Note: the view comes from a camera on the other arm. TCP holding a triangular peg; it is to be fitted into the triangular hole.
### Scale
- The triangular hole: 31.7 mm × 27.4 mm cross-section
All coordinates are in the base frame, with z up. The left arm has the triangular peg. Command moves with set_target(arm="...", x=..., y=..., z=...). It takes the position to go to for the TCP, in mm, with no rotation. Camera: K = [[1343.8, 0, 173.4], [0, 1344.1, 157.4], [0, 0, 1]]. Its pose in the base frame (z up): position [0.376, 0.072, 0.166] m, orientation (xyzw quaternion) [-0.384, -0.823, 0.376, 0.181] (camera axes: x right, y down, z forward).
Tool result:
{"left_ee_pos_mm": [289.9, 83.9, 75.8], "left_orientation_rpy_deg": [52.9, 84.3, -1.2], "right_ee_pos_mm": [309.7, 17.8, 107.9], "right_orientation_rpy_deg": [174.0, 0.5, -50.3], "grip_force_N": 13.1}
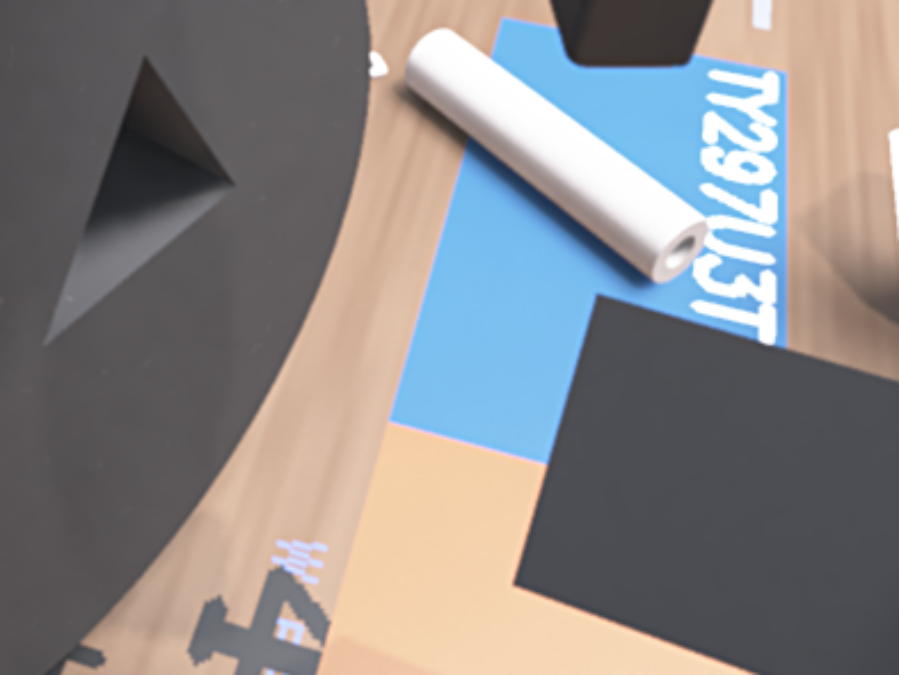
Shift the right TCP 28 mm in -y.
set_target(arm="right", x=309.7, y=-10.2, z=107.9)
